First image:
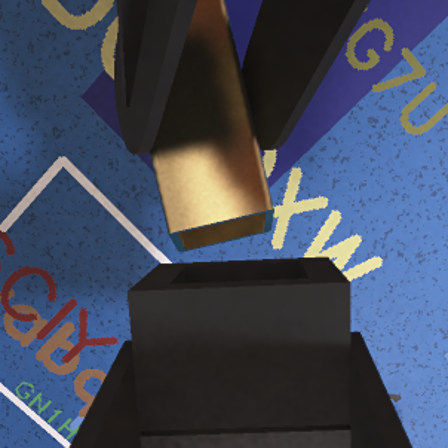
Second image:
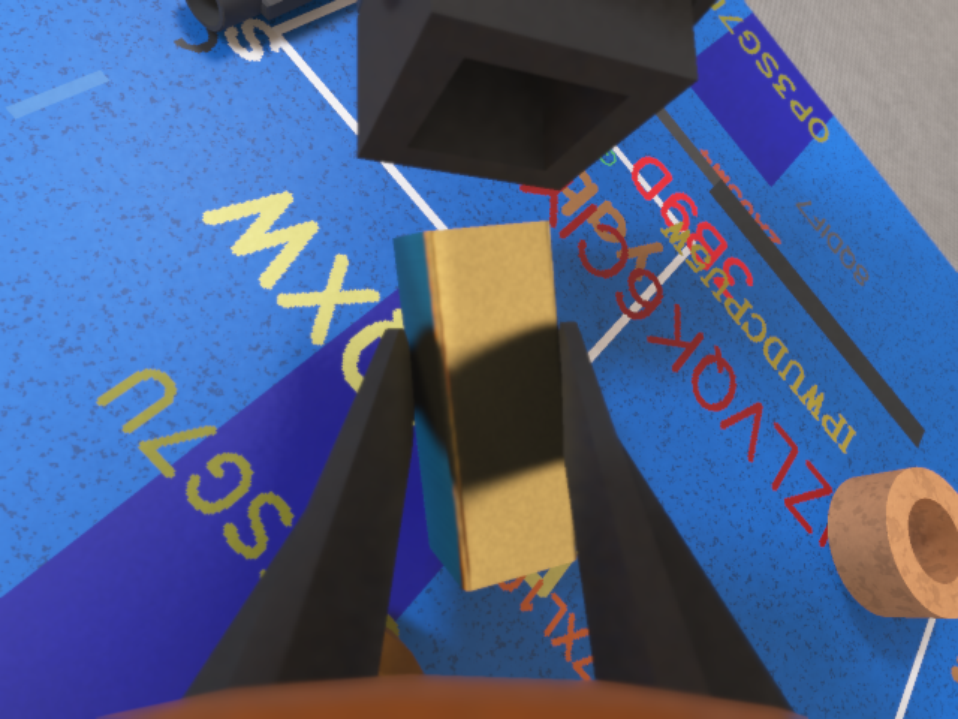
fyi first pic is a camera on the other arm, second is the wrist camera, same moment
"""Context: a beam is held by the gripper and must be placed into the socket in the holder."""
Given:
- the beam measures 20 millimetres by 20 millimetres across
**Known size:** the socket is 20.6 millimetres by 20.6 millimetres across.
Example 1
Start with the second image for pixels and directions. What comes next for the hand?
Swing the beam's back end 4° left and 19° closer to the camera, pivoting on its leading end. Turn it 3° clockwise, as seen from its back end. Move the beam 7 mm right and 24 mm closer to the camera. Then push it straight in.
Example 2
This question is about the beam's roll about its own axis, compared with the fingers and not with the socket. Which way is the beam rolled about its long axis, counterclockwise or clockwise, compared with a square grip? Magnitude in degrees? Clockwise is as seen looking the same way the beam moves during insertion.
23° clockwise
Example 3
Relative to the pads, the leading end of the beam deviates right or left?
Left
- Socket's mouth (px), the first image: (240, 271)
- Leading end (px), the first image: (223, 232)
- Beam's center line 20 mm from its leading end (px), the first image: (200, 133)
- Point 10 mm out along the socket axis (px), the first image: (238, 208)
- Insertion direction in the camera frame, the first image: [0.05, 0.96, 0.26]
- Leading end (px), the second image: (467, 230)
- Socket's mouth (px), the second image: (511, 123)
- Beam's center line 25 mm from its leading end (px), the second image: (483, 385)
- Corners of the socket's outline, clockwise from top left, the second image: (464, 57), (630, 96), (545, 170), (406, 147)
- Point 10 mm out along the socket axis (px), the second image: (514, 200)
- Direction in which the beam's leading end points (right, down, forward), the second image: [-0.10, -0.98, -0.16]
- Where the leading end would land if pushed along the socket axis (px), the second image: (466, 202)
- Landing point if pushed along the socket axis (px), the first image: (224, 255)
